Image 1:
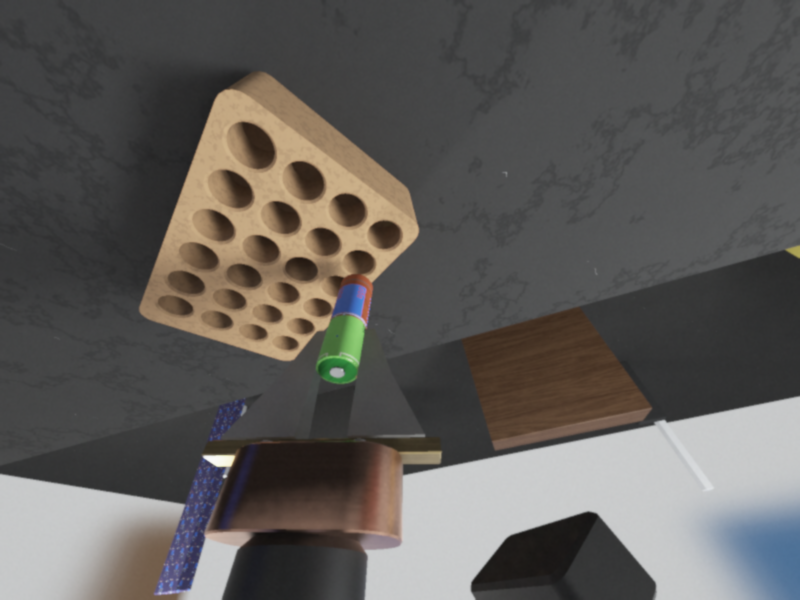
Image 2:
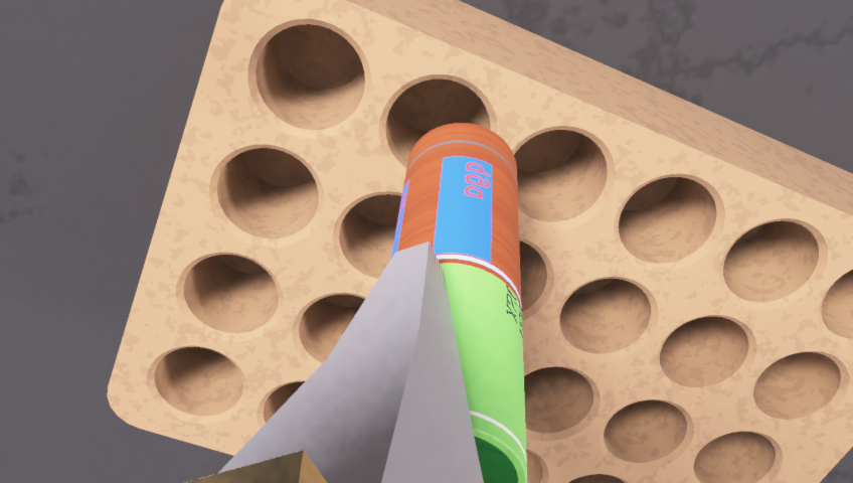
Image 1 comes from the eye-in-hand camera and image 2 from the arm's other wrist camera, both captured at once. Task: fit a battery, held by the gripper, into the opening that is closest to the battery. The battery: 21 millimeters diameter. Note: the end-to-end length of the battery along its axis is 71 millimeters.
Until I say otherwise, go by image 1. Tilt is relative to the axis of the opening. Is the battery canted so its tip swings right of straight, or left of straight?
Right
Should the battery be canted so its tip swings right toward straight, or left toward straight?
Left
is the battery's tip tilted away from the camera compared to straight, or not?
yes
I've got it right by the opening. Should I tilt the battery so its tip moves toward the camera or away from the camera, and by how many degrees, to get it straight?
Tip toward the camera, 7°
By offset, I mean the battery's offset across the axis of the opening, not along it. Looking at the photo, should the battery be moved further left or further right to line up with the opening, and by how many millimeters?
Further right, 1.0 mm
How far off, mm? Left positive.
1.0 mm
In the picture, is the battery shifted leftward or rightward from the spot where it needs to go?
It's shifted leftward.
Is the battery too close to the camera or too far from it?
Too far
